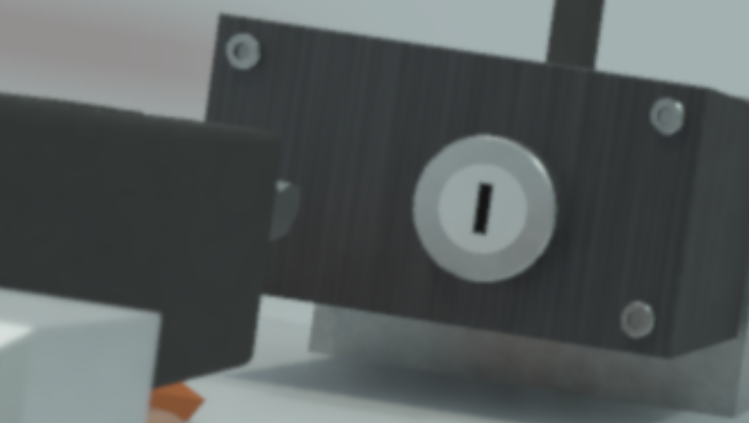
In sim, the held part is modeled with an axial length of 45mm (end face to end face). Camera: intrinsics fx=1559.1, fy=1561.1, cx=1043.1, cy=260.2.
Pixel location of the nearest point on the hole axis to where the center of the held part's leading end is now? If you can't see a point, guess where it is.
(276, 202)
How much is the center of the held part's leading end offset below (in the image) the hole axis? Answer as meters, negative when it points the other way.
-0.0007
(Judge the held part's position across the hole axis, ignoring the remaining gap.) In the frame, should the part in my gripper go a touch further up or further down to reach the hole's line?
down
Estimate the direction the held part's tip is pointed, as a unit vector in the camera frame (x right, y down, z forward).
[-0.04, -0.17, 0.98]
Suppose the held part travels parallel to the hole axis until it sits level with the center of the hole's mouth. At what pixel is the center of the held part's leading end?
(494, 204)
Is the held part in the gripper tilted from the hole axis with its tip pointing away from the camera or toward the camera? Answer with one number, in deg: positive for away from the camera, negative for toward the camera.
4.2
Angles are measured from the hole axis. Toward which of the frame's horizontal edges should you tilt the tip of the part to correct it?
Toward the bottom edge
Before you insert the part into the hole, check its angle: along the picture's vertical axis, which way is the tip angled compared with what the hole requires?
Up
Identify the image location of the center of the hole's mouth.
(482, 208)
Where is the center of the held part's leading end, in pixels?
(291, 196)
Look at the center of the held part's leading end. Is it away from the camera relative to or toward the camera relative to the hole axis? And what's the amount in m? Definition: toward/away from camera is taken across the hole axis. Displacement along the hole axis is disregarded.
toward, 0.0017 m
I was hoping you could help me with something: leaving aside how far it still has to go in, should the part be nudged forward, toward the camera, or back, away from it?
back
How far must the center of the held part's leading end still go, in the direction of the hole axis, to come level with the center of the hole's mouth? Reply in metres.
0.0607 m
